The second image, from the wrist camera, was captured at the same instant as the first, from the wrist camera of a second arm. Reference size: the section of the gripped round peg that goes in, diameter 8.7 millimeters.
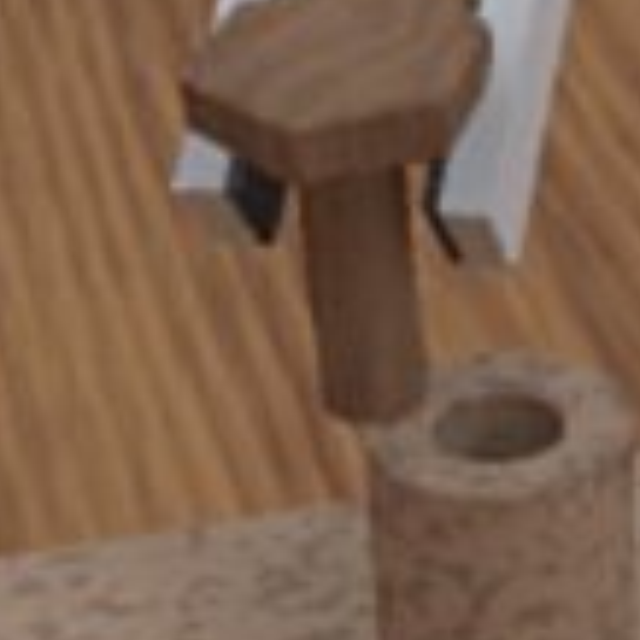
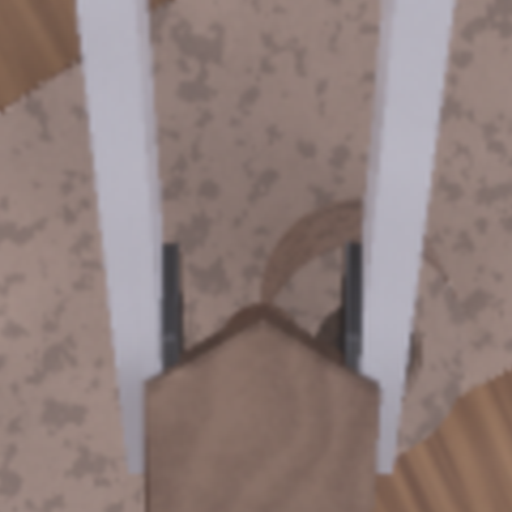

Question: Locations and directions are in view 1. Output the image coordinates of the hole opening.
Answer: (497, 421)
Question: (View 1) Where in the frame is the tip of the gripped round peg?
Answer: (374, 394)
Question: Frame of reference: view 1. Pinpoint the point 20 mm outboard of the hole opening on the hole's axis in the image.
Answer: (486, 202)
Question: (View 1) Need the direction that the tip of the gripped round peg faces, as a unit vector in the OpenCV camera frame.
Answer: [0.06, 0.84, 0.54]
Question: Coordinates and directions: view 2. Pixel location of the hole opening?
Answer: (363, 356)
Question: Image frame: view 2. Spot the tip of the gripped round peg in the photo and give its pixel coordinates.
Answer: (261, 346)
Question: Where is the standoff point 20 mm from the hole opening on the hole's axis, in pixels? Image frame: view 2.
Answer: (374, 404)
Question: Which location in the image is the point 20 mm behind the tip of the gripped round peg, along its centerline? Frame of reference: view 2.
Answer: (260, 412)
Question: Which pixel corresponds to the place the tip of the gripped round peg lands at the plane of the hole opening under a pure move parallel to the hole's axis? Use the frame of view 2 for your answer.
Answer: (261, 345)
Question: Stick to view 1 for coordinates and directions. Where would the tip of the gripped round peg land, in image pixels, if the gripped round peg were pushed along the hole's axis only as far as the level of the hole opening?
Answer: (375, 400)
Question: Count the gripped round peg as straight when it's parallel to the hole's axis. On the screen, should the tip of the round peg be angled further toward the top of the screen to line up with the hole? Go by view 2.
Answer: No
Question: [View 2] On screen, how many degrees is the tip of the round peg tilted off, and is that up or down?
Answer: 5°, up
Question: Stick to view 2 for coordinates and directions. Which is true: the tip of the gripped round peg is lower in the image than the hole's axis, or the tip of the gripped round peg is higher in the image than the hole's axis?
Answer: higher
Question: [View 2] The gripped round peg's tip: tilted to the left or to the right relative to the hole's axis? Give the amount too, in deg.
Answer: 0°
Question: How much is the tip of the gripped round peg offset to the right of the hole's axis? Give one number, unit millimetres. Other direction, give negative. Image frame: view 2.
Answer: -11
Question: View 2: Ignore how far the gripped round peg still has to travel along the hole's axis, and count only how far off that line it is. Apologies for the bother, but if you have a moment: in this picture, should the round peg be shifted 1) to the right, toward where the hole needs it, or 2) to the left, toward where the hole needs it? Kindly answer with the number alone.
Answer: 1
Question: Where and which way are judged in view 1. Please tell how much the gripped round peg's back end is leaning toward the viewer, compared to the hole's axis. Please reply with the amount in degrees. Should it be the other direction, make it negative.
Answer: +5
